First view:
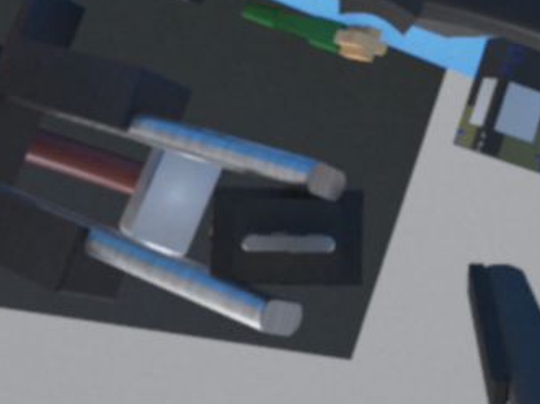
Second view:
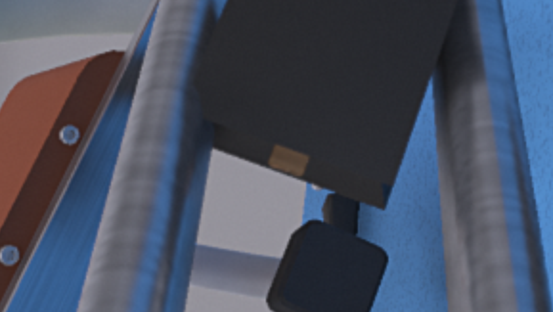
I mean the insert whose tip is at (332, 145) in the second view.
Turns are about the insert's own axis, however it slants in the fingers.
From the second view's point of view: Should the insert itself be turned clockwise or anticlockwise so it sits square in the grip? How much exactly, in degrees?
anticlockwise, 17°
